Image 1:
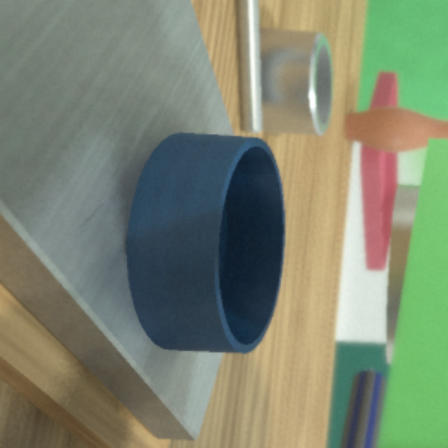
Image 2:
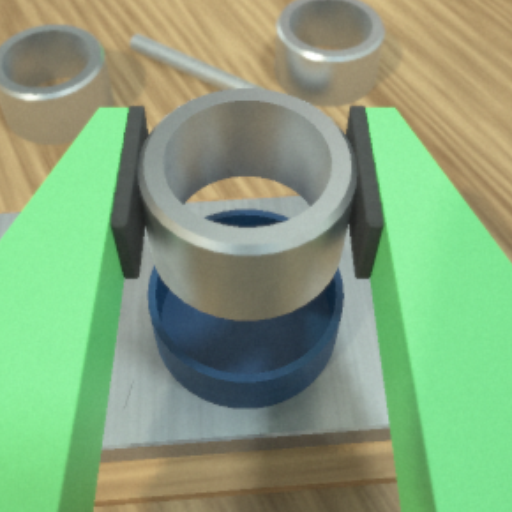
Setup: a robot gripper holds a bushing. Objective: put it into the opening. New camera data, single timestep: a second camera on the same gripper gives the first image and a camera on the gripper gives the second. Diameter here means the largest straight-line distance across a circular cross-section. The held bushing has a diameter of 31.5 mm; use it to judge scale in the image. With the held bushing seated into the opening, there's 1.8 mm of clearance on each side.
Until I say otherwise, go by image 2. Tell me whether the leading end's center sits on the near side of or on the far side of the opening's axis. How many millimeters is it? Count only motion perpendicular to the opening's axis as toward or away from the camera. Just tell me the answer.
near side, 4.6 mm
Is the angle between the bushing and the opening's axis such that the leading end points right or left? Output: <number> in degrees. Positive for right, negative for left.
0
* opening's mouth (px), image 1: (256, 245)
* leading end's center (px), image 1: (394, 273)
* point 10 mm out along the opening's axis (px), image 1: (312, 248)
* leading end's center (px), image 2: (246, 233)
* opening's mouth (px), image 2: (245, 287)
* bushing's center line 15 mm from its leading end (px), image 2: (247, 173)
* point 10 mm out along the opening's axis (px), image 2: (245, 259)
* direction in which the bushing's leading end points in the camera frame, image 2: [-0.01, 0.66, 0.75]
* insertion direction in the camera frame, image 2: [0.00, 0.66, 0.75]
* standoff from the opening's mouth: 25.1 mm
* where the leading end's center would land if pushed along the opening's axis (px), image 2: (246, 308)
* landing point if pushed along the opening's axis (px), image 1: (249, 265)
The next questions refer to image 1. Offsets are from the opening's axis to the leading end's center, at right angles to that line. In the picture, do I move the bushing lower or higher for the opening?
Move it higher in the picture.
